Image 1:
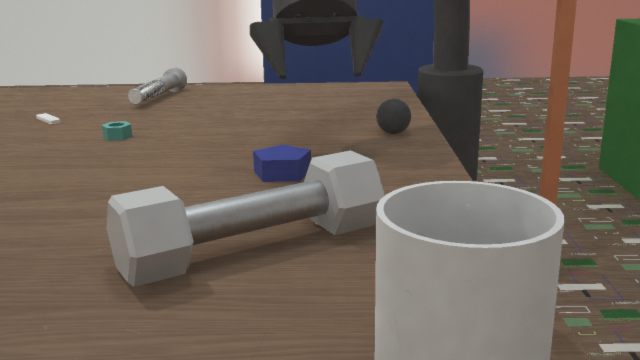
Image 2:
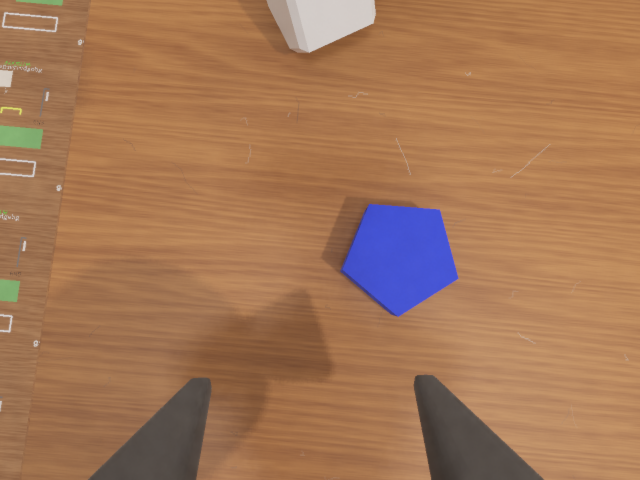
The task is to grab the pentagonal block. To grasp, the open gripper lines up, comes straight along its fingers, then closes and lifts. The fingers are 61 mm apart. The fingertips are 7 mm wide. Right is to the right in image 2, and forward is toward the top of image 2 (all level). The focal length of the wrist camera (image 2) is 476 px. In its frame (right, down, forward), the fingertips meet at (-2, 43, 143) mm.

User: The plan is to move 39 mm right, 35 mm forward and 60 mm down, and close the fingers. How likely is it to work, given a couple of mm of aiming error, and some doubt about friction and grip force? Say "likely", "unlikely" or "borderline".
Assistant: borderline

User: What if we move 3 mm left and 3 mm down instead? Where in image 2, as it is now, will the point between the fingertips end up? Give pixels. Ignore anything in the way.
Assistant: (302, 380)

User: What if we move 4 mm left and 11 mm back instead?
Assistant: (300, 422)

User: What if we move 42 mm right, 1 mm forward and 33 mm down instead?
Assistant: (427, 363)

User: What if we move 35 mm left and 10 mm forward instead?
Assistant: (197, 350)
